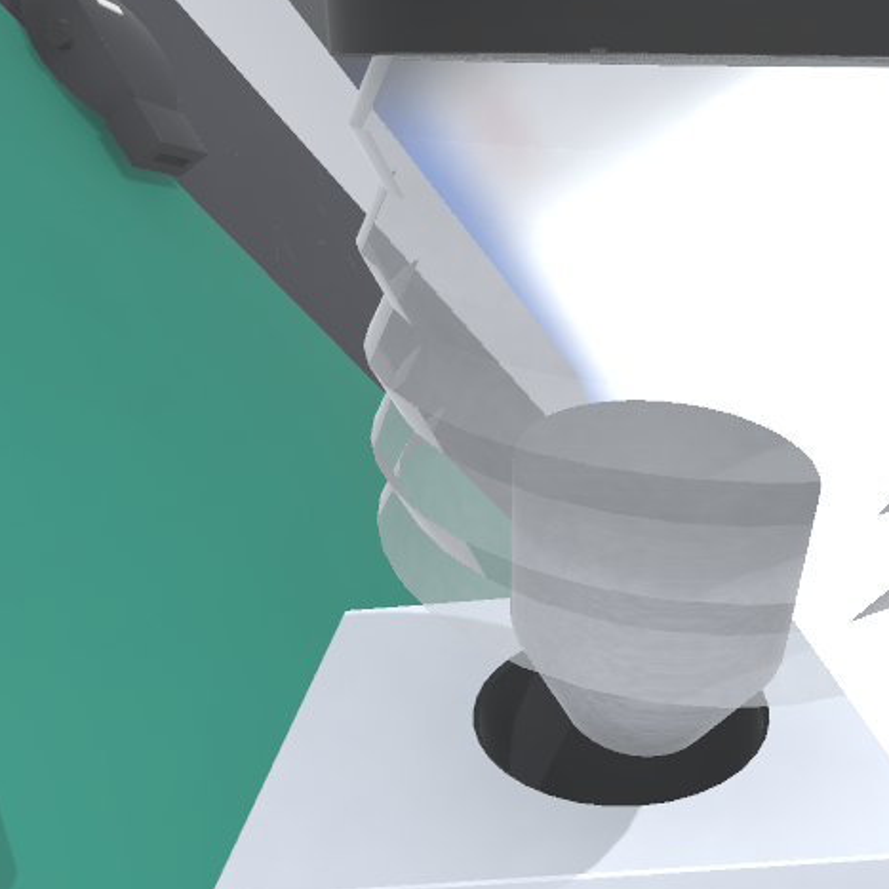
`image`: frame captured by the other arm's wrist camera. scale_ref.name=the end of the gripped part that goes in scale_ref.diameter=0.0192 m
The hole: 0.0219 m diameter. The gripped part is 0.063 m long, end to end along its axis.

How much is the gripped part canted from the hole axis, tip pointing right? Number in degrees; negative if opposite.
-7
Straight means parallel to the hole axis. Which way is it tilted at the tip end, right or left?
left
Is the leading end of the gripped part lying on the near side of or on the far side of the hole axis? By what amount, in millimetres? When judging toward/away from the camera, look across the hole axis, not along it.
near side, 1 mm
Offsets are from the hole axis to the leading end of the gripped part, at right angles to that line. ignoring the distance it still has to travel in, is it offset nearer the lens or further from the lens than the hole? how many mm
nearer the lens, 1 mm
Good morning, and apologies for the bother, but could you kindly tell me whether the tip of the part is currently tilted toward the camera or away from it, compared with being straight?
Away
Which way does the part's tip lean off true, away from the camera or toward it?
Away
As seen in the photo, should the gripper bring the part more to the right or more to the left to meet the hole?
It should bring it more to the left.
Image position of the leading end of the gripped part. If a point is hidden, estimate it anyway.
(635, 696)
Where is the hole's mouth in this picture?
(616, 701)
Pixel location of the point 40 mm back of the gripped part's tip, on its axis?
(700, 128)
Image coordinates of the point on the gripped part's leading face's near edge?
(637, 755)
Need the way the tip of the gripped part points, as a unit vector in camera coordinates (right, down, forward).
[-0.01, 0.90, 0.44]
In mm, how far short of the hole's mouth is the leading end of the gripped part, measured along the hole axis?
1 mm
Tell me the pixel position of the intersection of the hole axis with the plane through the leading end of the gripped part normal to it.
(615, 685)
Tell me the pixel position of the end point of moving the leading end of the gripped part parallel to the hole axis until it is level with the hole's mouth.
(635, 712)
